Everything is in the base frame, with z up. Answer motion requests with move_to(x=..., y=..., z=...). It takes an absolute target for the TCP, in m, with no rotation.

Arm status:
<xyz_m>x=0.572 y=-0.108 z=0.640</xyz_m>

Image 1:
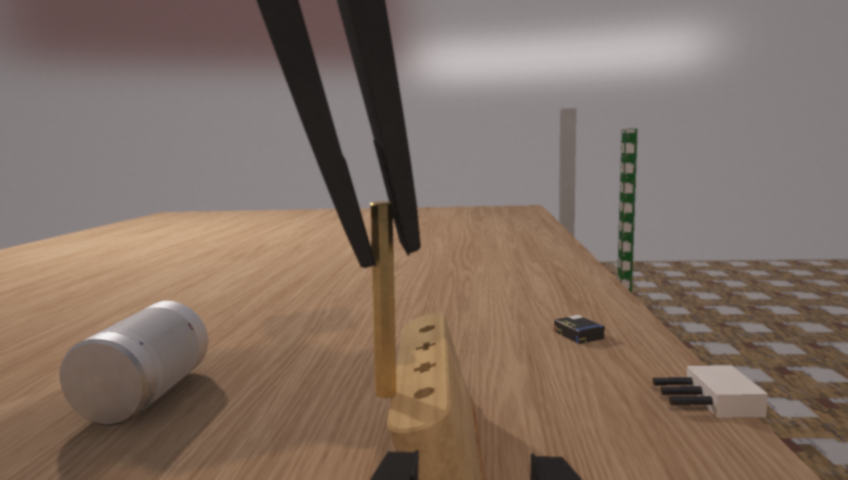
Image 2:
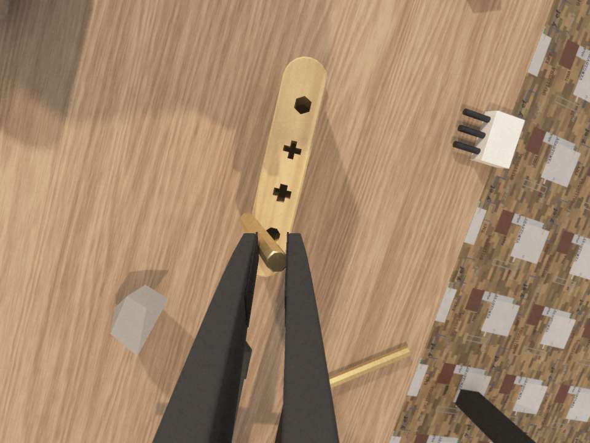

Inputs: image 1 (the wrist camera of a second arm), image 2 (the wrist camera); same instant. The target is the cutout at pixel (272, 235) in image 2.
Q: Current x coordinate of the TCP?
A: 0.572 m
